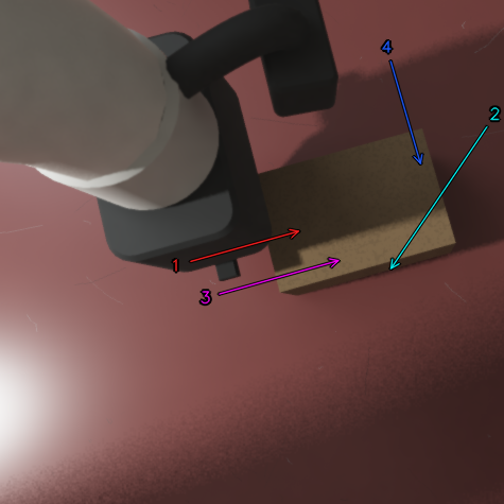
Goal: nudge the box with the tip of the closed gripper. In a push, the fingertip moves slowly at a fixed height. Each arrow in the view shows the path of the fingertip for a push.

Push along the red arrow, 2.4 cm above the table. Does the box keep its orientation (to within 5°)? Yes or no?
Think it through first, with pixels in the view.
The push goes from [190, 261] to [298, 231].
In the view, it goes mostly right.
The center of mass is at [356, 216].
The push's line passes through the center of mass.
Pushing right, through the center of mass, slides it with almost no turn.
Answer: Yes
